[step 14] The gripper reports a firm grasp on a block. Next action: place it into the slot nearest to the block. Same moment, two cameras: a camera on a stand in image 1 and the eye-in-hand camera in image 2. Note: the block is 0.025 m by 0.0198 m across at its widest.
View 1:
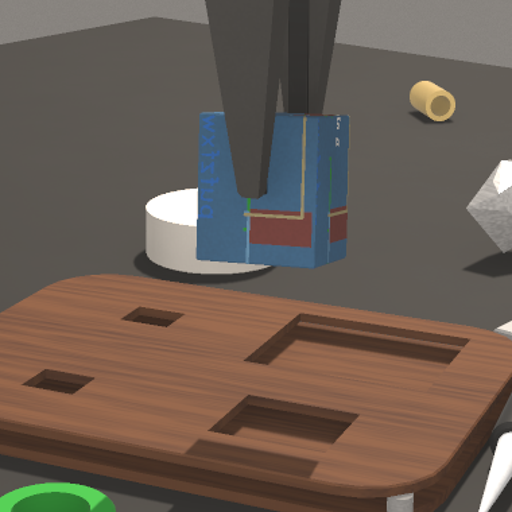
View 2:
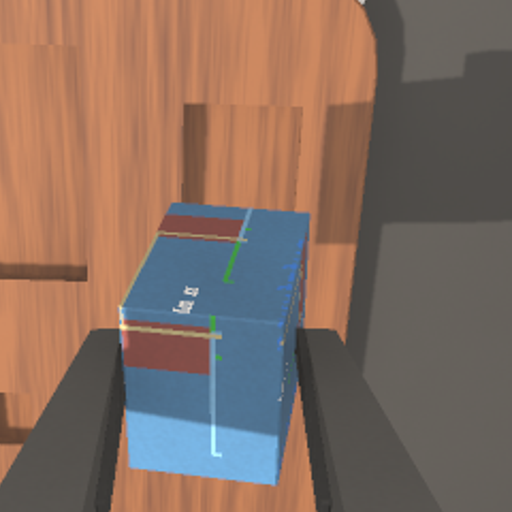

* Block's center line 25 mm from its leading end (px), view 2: [207, 380]
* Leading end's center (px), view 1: [272, 259]
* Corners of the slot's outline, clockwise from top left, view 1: [207, 430], [248, 394], [360, 414], [324, 452]
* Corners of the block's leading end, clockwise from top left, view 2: [172, 201], [310, 211], [302, 359], [176, 347]
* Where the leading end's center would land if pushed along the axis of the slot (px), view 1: [270, 418]
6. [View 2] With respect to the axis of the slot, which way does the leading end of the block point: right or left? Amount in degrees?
Right, 10.8°
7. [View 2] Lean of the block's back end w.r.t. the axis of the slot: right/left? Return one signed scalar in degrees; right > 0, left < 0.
-10.8
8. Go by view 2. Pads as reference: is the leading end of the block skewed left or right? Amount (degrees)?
Right, 10.6°
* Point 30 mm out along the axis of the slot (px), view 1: [286, 284]
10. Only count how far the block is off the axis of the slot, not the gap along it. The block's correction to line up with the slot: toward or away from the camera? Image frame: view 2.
Toward
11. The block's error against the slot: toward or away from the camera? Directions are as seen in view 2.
Away
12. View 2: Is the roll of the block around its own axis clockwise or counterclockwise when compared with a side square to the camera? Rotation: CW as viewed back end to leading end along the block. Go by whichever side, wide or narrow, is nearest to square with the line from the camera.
Counterclockwise
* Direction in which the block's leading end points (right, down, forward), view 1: [-0.03, 1.00, 0.05]
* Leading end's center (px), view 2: [239, 283]
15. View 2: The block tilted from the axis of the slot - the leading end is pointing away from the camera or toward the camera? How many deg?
Toward, 2.3°
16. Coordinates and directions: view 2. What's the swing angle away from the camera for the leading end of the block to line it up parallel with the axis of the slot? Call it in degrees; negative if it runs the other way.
2.3
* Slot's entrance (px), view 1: [284, 422]
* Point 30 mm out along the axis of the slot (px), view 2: [244, 248]
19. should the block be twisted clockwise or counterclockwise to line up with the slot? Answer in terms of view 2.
clockwise
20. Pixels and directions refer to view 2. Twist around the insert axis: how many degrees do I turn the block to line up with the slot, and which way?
1.9°, clockwise
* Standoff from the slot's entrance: 35 mm
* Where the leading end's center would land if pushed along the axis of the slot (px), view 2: [235, 194]
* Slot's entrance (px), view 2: [239, 176]
